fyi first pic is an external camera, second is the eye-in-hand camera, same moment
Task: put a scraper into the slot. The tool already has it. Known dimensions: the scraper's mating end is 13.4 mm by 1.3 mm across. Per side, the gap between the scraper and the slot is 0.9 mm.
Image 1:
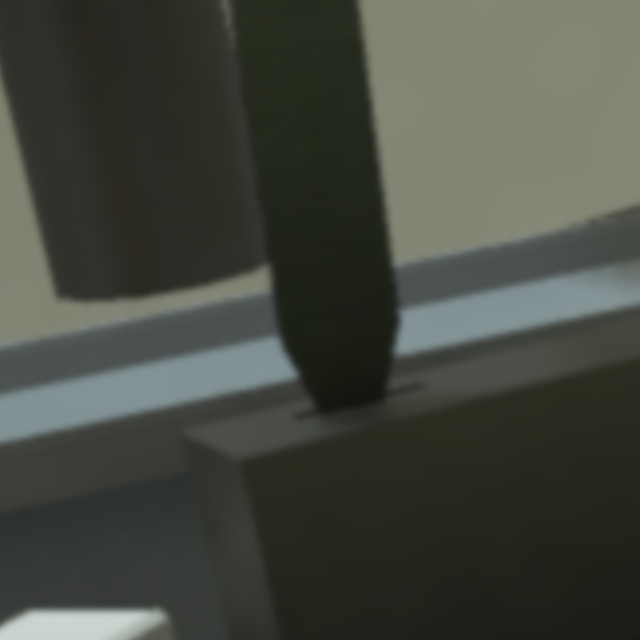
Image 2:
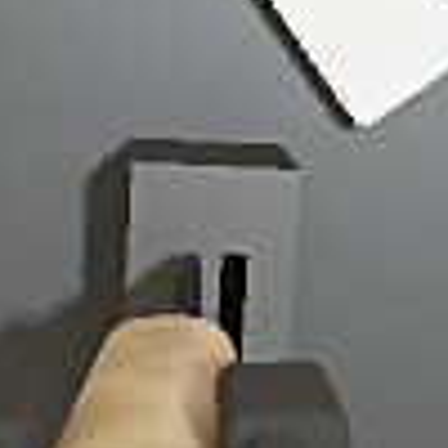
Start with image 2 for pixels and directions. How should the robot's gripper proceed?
Swing the scraper's rear end 6° right, pivoting on its leading end. Twist it 4° clockwise, as seen from its rear end. Move the scraper 4.0 mm right and 2.6 mm down in the image. Then guide it straight in.
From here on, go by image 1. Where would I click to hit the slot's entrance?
(360, 400)
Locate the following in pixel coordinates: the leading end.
(352, 408)
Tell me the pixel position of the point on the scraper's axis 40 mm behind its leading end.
(295, 9)
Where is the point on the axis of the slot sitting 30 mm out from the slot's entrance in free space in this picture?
(300, 111)
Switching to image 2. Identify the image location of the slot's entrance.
(231, 316)
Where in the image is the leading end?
(198, 295)
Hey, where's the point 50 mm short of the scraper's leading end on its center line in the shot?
(167, 394)
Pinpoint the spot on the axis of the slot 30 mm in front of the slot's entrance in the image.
(245, 365)
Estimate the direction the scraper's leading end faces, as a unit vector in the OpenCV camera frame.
[0.09, -0.24, 0.97]
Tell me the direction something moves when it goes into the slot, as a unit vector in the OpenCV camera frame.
[-0.01, -0.22, 0.98]
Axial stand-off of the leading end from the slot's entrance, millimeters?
0.3 mm
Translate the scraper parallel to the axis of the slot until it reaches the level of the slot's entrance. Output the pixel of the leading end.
(198, 294)
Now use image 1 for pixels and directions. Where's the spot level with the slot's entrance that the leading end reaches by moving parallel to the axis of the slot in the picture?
(352, 411)
